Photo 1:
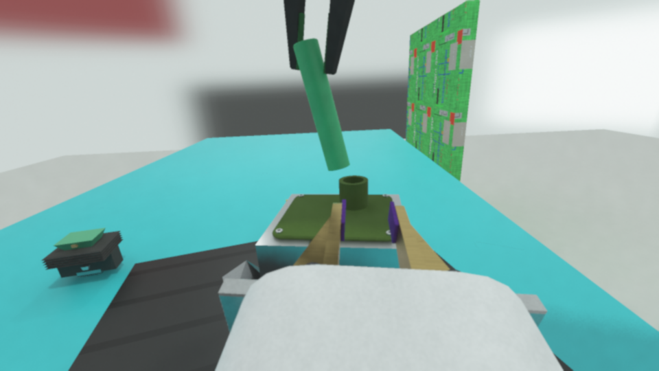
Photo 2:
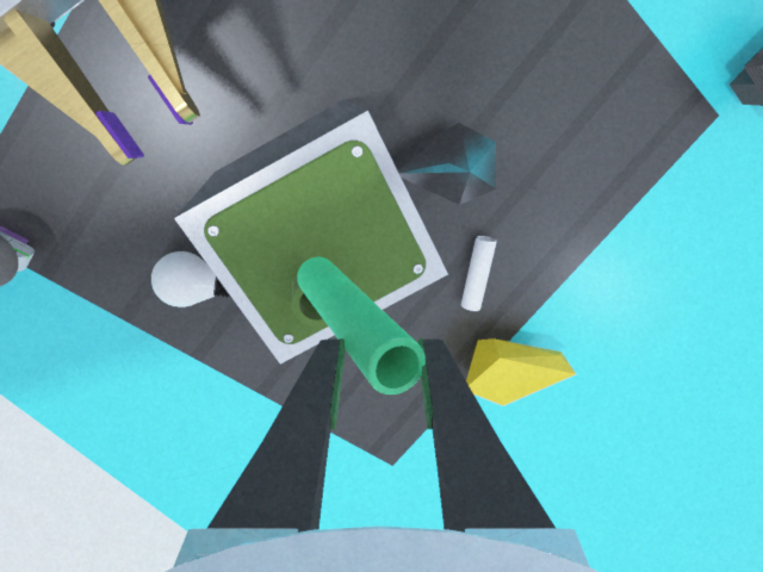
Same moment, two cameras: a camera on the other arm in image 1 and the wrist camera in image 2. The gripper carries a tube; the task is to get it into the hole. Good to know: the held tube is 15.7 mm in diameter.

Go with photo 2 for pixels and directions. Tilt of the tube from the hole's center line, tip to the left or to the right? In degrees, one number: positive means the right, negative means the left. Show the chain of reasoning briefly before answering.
Tip at (317, 276)
50 mm back along its center line: (358, 322)
If it were straight, that would be at (323, 336)
The difference has a component of 36.2 px to the right
At about 3.32 px/mm, that's 36.2 / 3.32 = 10.9 mm
Its tail end leans asin(10.9 / 50) = 13° that way, so its tip points to the left
Final answer: -13
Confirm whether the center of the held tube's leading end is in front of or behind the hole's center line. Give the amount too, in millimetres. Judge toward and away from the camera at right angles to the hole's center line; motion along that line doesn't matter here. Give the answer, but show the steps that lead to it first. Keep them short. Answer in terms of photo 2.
Photo 2: tip at (317, 276), hole at (317, 303)
Photo 1: tip at (339, 167), hole at (353, 179)
Let g be the gap along the axis, d the offset away from photo 2's camera, and s the offset to the right in photo 2
s ≈ 0.8 mm
In photo 2 it looks -10.7 mm out along the axis: 0.41 g + 0.91 d = -10.7
In photo 1 it looks 8.9 mm out along the axis: 0.95 g + 0.28 d + 0.15 s = 8.9
Solving: g = 14.7 mm, d = -18.4 mm
Final answer: in front, 18.4 mm
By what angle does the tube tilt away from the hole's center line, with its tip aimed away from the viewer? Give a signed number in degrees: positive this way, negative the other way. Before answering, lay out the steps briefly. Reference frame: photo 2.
Tip at (317, 276)
50 mm back along its center line: (358, 322)
If it were straight, that would be at (323, 336)
The difference has a component of 8.1 px toward the viewer
At about 2.94 px/mm, that's 8.1 / 2.94 = 2.8 mm
Its tail end leans asin(2.8 / 50) = 3° that way, so its tip points away from the viewer
Final answer: +3
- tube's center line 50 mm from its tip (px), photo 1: (319, 93)
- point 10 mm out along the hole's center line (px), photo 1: (352, 167)
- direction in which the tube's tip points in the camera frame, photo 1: [0.26, 0.93, 0.27]
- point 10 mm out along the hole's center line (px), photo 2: (318, 313)
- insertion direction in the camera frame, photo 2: [-0.15, -0.38, 0.91]
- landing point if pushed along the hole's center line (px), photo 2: (315, 263)
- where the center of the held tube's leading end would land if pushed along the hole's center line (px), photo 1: (339, 187)
